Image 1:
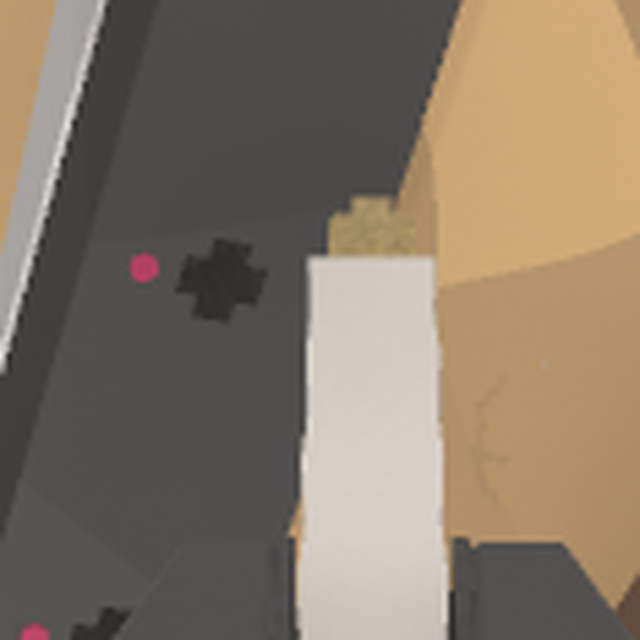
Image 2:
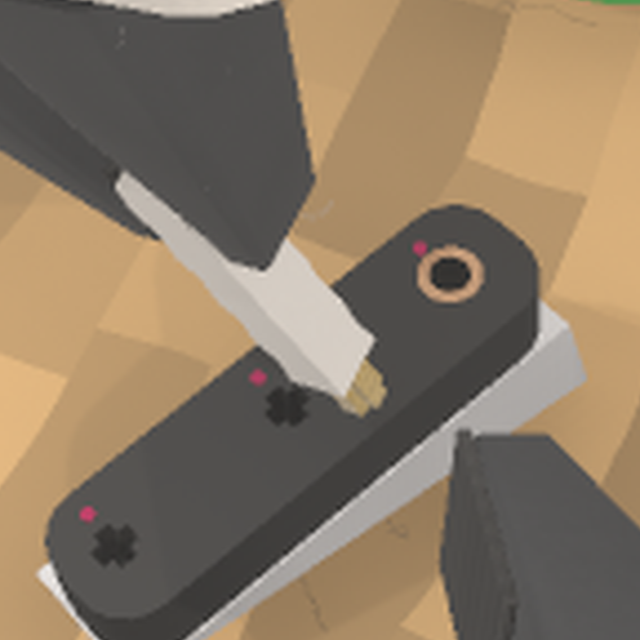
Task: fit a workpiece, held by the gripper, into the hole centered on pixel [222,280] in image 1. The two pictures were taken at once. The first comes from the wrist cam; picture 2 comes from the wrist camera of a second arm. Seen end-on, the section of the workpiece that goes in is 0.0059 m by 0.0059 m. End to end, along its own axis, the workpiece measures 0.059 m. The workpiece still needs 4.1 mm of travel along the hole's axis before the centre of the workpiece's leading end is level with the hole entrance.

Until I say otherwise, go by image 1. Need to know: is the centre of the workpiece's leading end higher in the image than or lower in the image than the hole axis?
Higher

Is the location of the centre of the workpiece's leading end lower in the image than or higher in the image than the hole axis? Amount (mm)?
4.6 mm higher

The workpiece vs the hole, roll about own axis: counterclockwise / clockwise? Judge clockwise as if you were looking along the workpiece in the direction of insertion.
Counterclockwise

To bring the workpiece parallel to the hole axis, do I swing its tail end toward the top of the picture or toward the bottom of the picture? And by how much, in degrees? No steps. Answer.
10° up

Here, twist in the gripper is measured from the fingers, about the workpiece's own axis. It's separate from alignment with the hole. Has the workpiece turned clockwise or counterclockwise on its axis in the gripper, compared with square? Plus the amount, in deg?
0°

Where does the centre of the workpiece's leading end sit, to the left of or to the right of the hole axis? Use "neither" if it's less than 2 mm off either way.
Right

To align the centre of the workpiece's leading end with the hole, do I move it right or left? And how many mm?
9.9 mm left

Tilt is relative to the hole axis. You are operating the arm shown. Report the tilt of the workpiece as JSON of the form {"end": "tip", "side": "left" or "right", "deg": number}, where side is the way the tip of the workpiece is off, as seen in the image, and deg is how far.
{"end": "tip", "side": "right", "deg": 16}
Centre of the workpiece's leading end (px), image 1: (372, 227)
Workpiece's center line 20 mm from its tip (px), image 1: (372, 396)
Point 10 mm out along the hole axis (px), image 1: (255, 337)
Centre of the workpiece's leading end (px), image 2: (365, 396)
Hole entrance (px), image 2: (286, 406)
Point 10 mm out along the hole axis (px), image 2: (279, 369)
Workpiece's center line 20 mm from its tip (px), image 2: (302, 326)
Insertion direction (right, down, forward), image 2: [0.19, 0.58, 0.80]
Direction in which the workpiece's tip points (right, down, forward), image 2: [0.50, 0.52, 0.70]
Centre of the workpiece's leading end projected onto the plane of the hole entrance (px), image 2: (368, 411)
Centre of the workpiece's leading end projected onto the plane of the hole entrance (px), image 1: (356, 206)

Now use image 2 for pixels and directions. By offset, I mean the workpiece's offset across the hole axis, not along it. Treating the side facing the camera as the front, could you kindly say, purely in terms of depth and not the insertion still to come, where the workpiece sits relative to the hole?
In front of it

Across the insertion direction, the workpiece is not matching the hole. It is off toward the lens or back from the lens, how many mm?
Toward the lens, 2.7 mm.
